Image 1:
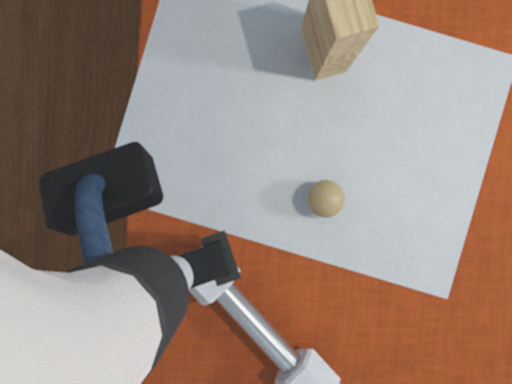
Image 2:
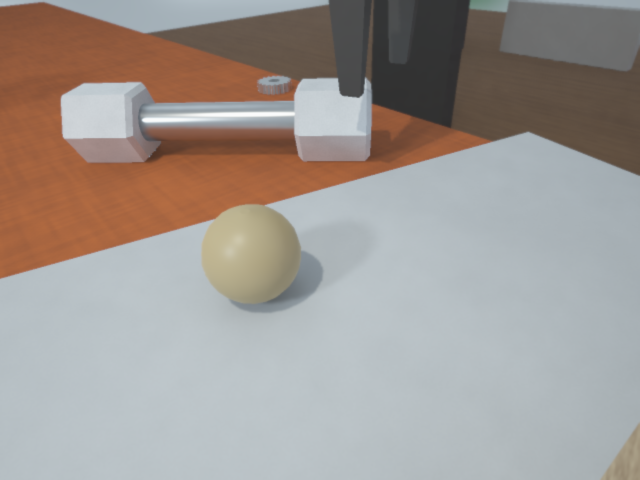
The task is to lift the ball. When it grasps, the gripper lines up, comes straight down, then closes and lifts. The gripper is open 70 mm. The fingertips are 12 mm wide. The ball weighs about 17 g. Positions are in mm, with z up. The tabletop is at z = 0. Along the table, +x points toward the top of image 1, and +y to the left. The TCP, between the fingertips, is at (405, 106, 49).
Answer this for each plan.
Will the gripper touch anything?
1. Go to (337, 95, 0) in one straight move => Yes.
